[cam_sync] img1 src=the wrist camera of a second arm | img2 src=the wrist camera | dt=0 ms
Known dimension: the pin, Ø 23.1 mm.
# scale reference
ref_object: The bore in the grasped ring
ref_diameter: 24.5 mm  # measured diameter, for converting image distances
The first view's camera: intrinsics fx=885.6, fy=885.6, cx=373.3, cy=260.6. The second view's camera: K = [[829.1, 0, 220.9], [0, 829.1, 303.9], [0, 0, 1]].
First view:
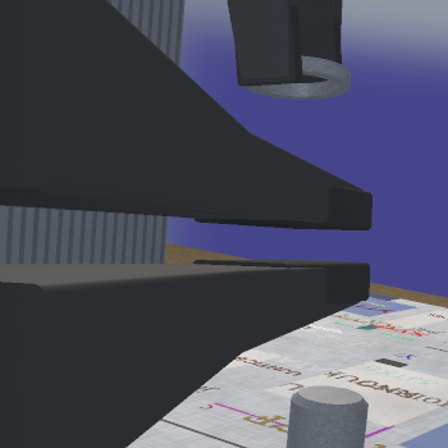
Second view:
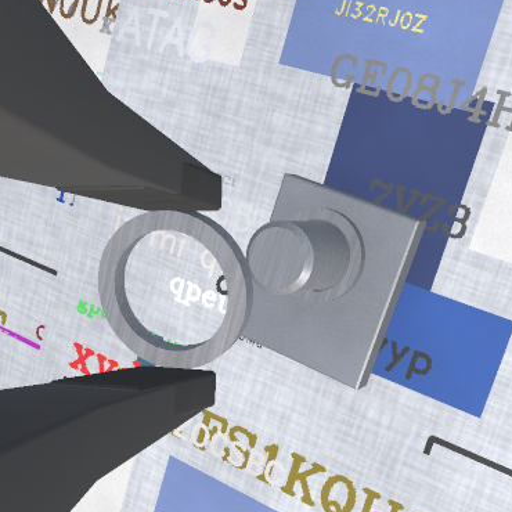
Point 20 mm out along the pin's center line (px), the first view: [337, 328]
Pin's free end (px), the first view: [330, 394]
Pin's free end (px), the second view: [276, 258]
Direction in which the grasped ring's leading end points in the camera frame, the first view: [-0.02, 1.00, -0.07]
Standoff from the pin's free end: 8.93 cm
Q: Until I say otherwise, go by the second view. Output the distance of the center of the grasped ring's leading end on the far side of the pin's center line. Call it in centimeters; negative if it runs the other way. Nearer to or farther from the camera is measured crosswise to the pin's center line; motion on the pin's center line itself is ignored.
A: -2.05
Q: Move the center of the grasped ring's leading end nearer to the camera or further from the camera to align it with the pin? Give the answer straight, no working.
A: Further
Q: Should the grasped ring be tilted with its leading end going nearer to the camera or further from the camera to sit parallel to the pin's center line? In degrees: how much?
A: Nearer, 6.3°
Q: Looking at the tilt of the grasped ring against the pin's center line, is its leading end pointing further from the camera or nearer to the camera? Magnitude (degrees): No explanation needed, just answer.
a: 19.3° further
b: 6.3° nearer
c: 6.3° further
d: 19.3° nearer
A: c
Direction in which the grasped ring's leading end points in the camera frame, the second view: [0.37, -0.25, 0.90]
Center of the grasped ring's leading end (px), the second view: [178, 286]
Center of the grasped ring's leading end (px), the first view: [295, 85]
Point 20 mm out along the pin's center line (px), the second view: [246, 260]
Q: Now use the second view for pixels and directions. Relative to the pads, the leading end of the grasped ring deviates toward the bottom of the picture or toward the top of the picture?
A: Up
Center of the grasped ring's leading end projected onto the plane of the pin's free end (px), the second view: [340, 268]
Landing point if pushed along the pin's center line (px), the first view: [268, 381]
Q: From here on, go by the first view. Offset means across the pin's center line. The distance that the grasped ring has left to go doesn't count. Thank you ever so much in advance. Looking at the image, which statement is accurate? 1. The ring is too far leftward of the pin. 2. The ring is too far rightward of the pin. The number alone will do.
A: 1
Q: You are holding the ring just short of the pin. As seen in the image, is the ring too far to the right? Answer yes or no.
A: No
